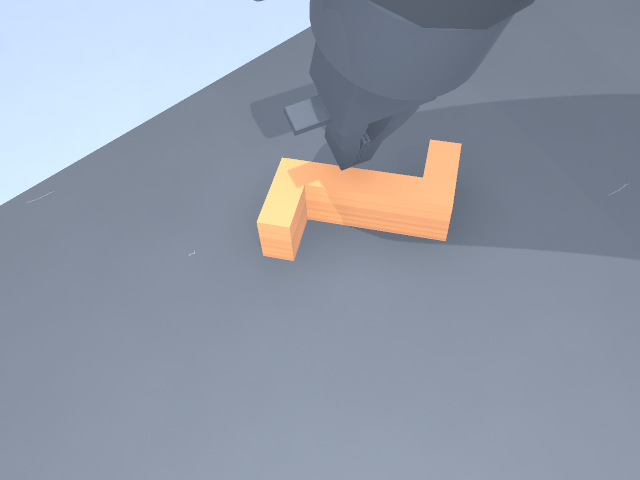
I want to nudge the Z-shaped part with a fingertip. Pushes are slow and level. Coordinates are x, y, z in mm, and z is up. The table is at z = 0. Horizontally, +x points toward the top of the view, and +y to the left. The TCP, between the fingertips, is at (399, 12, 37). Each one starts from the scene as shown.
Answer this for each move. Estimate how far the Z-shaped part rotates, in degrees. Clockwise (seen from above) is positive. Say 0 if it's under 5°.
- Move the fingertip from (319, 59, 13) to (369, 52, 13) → 22
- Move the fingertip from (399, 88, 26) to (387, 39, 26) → 0
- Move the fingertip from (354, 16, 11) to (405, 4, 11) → 37
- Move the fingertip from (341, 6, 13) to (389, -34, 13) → -31
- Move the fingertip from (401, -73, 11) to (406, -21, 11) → -22
